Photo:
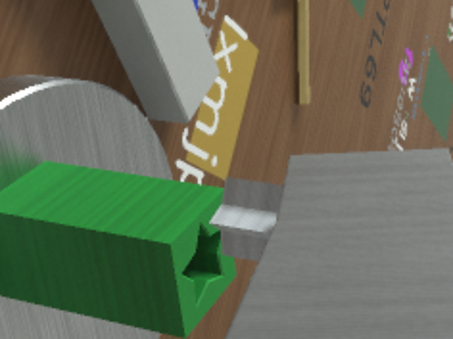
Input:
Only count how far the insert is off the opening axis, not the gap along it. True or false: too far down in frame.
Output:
False
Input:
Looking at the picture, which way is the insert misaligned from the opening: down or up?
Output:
Up
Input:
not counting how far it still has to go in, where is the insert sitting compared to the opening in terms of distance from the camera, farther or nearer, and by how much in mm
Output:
nearer, 22 mm
